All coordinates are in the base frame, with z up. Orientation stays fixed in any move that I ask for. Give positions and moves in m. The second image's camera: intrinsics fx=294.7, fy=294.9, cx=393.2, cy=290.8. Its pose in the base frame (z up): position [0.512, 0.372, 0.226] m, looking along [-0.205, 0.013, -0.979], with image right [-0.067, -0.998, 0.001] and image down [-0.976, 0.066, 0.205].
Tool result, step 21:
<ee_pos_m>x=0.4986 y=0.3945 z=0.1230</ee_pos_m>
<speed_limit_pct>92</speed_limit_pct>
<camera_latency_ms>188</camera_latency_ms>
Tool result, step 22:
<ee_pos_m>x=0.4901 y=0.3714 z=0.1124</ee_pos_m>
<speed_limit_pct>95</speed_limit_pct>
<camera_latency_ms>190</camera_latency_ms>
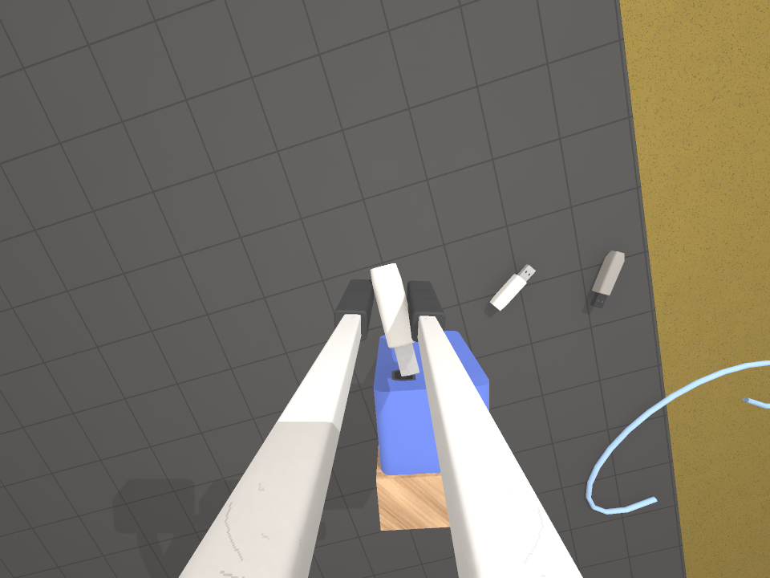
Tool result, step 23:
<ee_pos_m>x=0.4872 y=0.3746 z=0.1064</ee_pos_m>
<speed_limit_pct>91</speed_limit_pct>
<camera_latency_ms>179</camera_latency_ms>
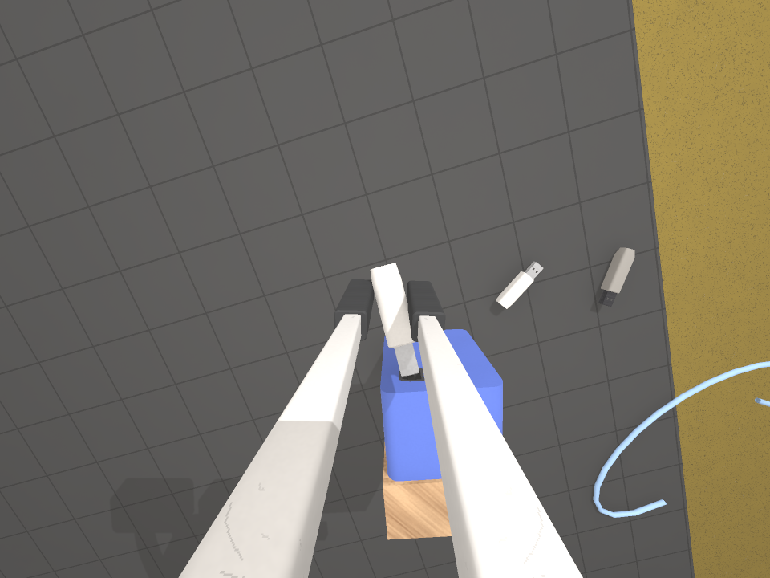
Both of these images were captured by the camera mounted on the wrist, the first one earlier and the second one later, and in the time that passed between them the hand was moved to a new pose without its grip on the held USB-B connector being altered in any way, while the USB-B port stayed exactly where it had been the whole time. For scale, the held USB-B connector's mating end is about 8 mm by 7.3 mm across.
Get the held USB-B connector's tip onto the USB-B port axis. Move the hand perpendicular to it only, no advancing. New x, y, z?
x=0.4872 y=0.3742 z=0.1057
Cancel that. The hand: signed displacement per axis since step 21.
x=-0.0114 y=-0.0199 z=-0.0166
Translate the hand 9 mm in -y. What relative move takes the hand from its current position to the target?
x=0.0000 y=-0.0090 z=0.0000
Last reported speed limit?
91%
